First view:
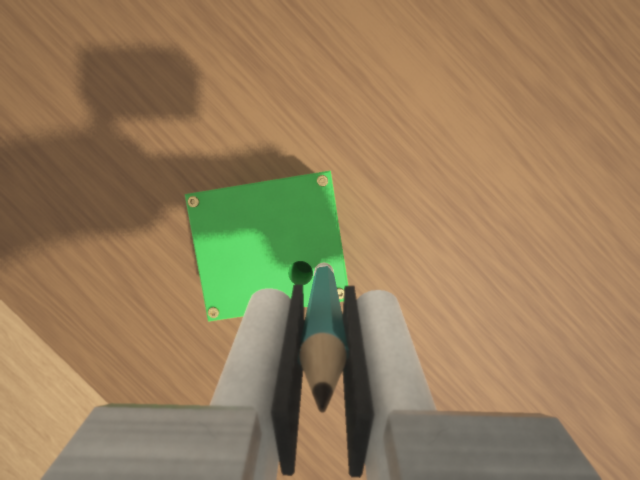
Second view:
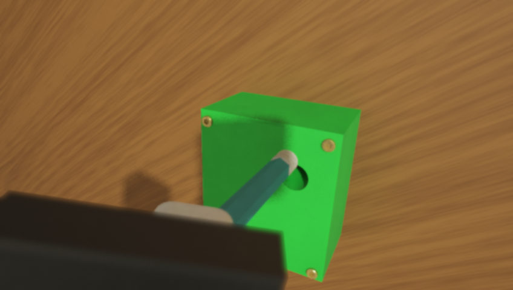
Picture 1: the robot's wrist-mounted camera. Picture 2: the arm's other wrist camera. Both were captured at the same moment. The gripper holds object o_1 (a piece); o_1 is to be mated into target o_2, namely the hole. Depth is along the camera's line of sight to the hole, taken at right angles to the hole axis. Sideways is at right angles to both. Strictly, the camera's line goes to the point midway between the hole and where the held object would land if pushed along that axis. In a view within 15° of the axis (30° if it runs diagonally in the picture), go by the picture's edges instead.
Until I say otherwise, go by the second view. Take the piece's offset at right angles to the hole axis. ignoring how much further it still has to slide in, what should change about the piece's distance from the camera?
make it farther
